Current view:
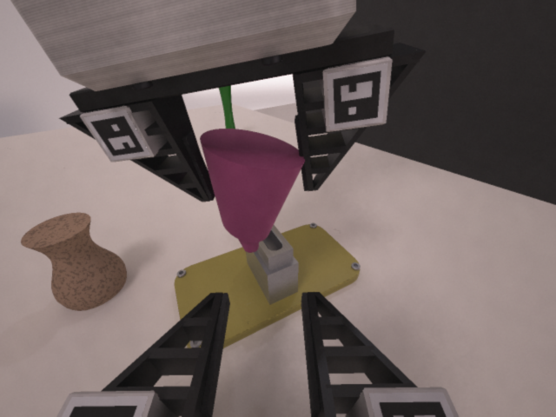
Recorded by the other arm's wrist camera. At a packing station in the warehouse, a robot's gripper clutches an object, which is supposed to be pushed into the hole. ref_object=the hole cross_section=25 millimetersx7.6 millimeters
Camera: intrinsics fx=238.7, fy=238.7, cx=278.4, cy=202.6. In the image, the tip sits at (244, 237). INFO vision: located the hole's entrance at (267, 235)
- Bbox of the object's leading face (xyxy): [231, 224, 257, 252]
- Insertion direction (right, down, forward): [0.03, 0.84, 0.54]
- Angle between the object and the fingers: 20°
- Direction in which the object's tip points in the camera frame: [-0.12, 0.88, 0.46]
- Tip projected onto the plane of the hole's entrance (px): (246, 255)

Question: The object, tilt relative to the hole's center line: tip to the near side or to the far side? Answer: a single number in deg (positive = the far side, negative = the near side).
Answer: -4

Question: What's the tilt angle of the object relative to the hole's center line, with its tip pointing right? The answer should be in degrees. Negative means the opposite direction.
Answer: -9

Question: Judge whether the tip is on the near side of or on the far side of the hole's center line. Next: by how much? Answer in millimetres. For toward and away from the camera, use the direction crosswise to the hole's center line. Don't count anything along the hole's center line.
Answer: 13.1 mm to the near side

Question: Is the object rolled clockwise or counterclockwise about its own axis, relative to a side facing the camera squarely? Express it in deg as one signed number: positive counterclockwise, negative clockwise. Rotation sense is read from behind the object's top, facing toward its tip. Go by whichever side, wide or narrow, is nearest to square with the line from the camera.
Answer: 22

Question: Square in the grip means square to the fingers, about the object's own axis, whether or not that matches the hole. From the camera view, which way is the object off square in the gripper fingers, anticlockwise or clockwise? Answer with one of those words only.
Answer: anticlockwise
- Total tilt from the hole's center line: 10°
